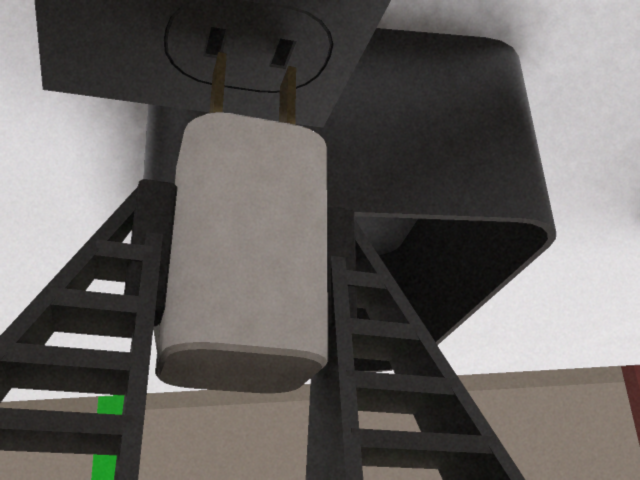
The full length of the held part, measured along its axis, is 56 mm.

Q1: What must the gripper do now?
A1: Tilt the held part's rear end 3° right, pivoting on its tip. Move the held part 0.9 mm left and 0.7 mm to the far side. Then guide it straight in.
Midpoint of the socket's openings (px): (249,48)
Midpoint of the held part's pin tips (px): (254,69)
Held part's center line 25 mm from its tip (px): (248,188)
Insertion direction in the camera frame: [-0.05, -0.91, 0.42]
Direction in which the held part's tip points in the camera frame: [0.00, -0.90, 0.43]
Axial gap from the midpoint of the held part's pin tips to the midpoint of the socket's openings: 5.3 mm
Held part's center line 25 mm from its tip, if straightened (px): (255,189)
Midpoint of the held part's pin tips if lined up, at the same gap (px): (249,71)
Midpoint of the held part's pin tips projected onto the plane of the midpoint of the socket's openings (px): (254,46)
